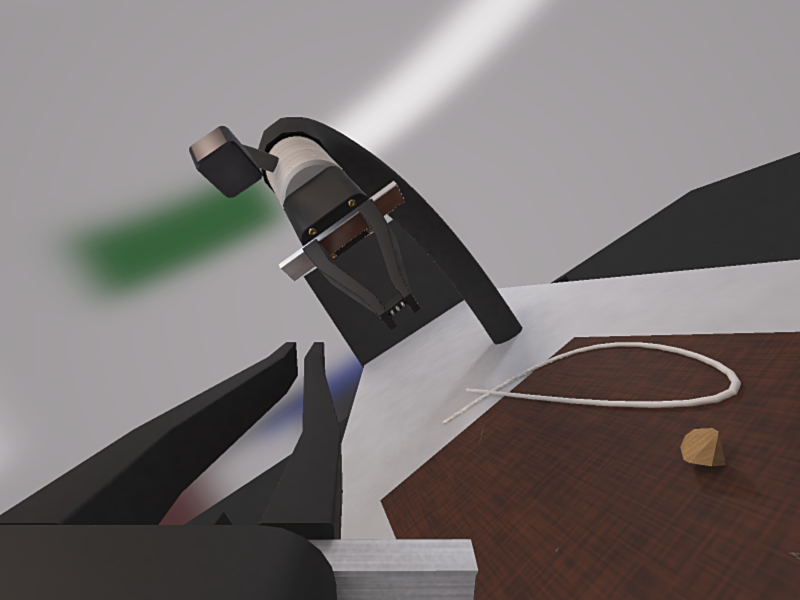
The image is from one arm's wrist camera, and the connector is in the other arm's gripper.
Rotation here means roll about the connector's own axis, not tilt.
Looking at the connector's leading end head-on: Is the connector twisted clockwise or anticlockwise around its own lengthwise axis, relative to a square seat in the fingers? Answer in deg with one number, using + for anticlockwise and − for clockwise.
+5
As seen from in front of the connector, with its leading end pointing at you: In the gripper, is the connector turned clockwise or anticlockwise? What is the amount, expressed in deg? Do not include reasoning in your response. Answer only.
Anticlockwise, 5°
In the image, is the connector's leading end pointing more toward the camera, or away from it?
Toward
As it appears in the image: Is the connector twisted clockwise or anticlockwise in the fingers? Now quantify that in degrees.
Anticlockwise, 5°
